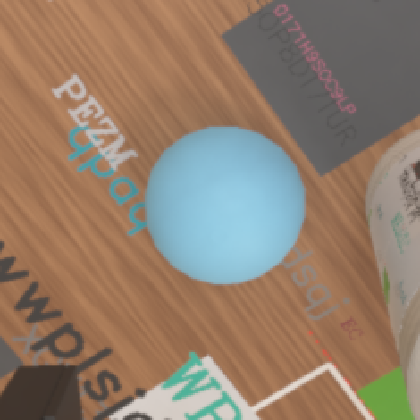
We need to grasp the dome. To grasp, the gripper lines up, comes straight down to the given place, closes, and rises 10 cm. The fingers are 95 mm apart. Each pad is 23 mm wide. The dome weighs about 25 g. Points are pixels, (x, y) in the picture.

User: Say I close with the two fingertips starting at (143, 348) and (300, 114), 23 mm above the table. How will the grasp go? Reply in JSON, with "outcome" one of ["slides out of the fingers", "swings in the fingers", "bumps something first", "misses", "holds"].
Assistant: {"outcome": "slides out of the fingers"}
